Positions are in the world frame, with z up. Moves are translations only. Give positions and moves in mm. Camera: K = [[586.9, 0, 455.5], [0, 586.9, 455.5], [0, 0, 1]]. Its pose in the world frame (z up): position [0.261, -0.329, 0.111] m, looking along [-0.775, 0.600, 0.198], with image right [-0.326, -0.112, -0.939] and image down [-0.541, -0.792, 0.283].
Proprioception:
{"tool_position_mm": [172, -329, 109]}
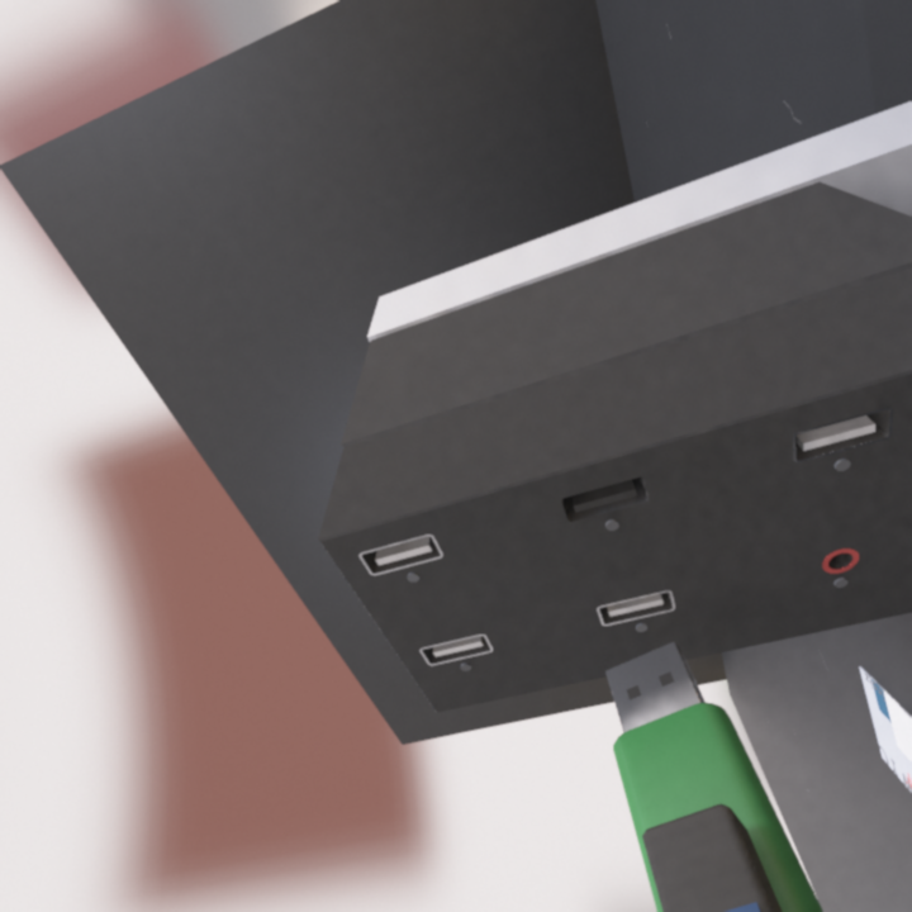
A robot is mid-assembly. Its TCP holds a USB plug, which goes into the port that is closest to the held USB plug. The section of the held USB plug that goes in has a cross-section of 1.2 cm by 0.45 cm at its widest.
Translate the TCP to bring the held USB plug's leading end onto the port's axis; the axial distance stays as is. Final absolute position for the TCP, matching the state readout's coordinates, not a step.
[171, -329, 108]
